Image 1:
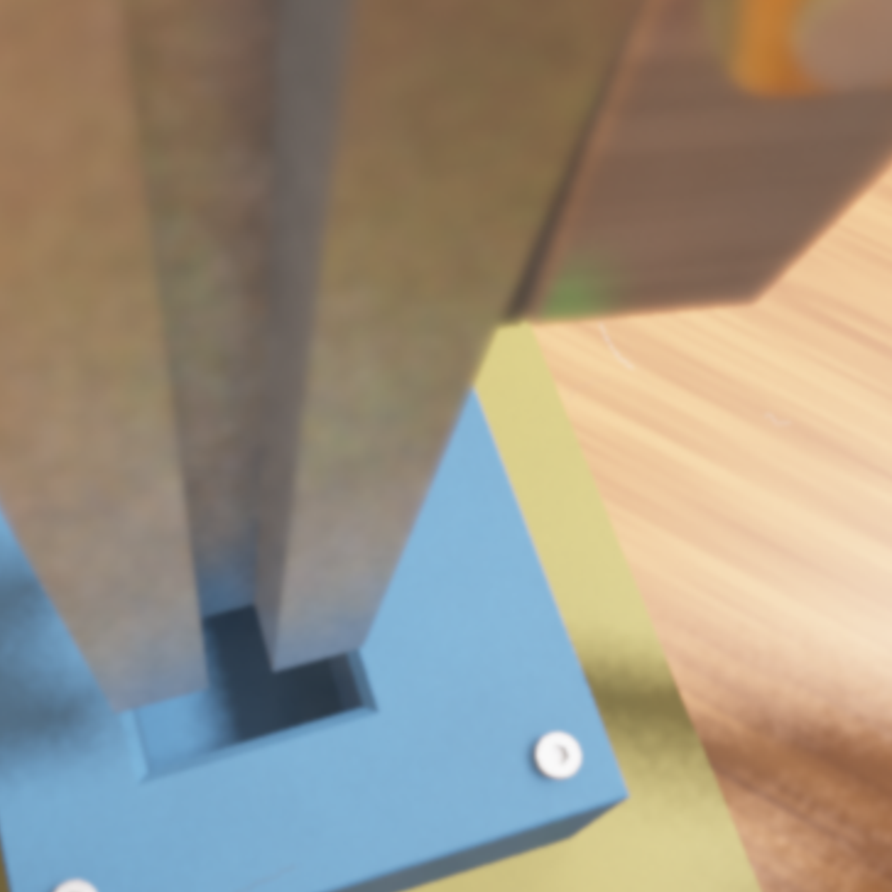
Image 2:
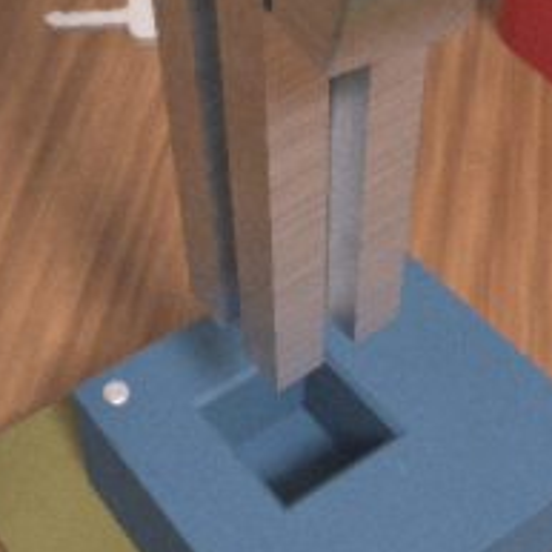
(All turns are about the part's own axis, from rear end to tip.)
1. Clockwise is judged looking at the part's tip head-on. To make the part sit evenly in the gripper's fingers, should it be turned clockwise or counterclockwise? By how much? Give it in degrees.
8.5 degrees counterclockwise
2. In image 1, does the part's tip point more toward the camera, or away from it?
away
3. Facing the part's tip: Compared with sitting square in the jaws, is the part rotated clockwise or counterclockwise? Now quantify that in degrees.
8.5 degrees clockwise
